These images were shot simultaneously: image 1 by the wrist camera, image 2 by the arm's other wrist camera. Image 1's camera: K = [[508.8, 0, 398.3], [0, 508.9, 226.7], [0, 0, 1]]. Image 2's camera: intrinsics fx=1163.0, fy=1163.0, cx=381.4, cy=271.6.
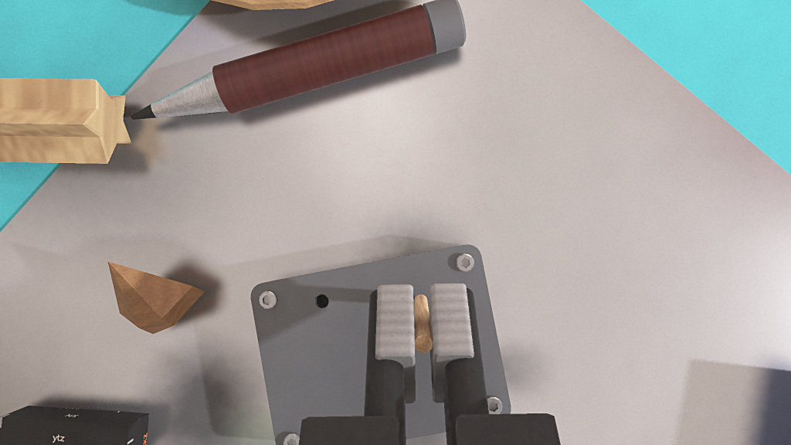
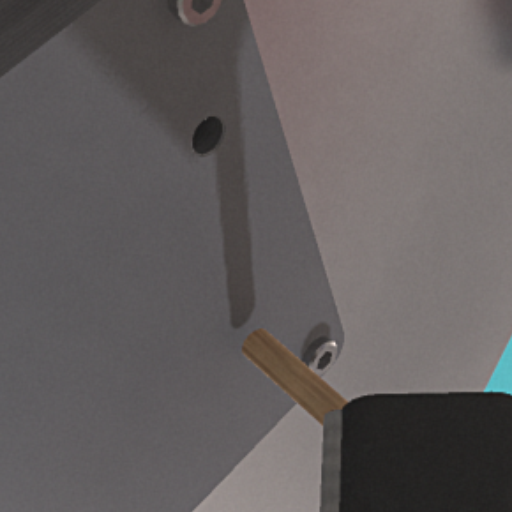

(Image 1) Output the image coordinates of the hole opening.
(321, 301)
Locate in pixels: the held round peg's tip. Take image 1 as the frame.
(420, 300)
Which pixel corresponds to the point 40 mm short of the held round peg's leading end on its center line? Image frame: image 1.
(423, 337)
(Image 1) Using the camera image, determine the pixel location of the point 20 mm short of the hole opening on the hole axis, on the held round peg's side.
(308, 308)
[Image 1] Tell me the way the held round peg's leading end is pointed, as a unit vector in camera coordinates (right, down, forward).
[0.03, -0.07, 1.00]
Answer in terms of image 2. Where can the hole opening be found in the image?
(209, 136)
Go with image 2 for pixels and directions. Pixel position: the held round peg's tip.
(255, 342)
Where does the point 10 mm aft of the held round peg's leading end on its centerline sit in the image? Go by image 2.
(307, 389)
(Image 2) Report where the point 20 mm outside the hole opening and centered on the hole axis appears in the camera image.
(351, 219)
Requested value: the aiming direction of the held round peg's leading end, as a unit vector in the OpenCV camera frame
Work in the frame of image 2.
[-0.67, -0.51, 0.54]
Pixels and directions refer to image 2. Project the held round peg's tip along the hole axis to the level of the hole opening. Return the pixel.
(243, 334)
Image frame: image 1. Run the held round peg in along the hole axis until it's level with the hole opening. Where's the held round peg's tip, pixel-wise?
(420, 300)
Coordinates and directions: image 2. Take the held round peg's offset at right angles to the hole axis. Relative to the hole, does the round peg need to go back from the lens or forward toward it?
Forward toward the lens, 25.9 mm.
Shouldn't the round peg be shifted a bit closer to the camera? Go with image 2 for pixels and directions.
Yes
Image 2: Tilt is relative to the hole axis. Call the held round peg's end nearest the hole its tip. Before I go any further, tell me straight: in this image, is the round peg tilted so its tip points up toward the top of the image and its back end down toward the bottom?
Yes
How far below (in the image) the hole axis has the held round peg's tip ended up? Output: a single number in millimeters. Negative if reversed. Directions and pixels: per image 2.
16.5
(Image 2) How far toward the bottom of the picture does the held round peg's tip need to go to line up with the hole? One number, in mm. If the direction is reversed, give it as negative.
-16.5
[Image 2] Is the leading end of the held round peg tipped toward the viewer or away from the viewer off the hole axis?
Away
